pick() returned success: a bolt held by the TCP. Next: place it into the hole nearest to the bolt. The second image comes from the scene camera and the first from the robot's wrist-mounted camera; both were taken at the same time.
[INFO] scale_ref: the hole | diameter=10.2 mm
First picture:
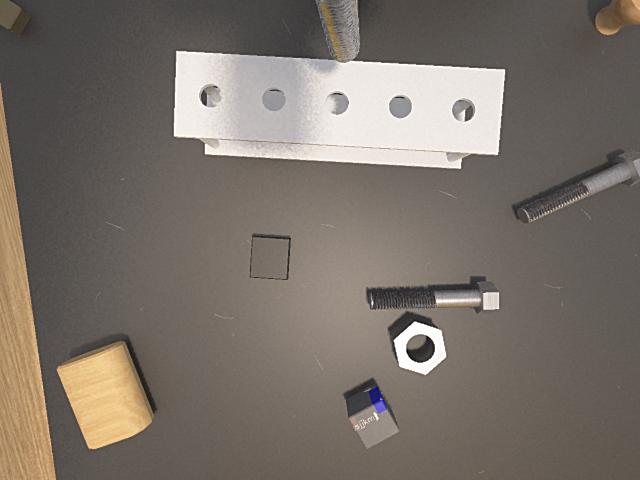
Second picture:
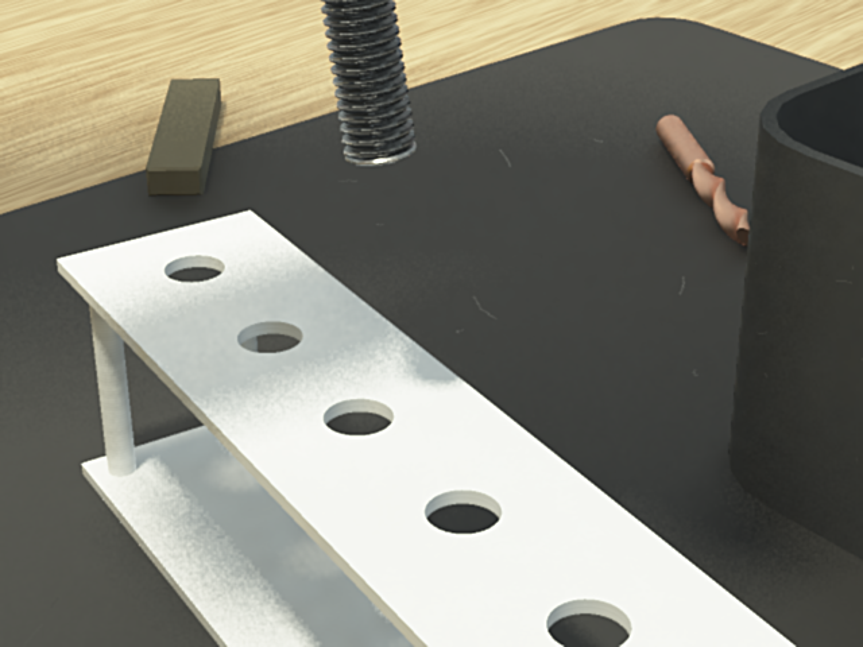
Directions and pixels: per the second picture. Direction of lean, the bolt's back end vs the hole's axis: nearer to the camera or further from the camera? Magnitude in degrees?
Further, 5°
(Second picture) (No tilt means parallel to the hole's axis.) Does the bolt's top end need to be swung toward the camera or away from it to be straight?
The top end needs to be swung toward the camera.
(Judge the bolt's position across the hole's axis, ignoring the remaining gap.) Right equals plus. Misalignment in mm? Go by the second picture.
4 mm
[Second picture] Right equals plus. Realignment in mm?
-4 mm
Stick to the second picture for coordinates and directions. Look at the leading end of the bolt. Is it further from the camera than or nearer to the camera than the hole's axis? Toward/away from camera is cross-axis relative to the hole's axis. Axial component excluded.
Further
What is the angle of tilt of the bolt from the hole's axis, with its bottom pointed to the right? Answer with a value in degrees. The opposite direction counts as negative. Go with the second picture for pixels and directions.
7
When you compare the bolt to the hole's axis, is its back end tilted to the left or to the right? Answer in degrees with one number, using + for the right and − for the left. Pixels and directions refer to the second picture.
-7
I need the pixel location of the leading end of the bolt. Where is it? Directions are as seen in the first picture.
(344, 47)
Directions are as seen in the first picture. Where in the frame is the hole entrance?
(337, 102)
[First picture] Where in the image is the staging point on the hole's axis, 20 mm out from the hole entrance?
(339, 85)
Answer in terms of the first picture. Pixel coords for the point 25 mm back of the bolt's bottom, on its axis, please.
(337, 5)
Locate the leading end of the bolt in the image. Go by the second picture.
(381, 153)
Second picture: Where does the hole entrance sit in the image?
(358, 417)
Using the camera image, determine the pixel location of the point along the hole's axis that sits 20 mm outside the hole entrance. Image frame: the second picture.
(354, 293)
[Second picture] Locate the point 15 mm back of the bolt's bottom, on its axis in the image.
(364, 44)
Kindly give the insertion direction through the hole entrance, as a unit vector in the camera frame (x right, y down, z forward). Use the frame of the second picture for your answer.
[0.00, 0.88, 0.48]
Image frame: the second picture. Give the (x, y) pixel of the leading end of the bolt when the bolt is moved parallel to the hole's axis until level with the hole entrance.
(386, 409)
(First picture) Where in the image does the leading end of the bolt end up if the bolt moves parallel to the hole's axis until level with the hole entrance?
(338, 92)
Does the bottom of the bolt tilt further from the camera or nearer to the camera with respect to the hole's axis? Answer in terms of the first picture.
Further
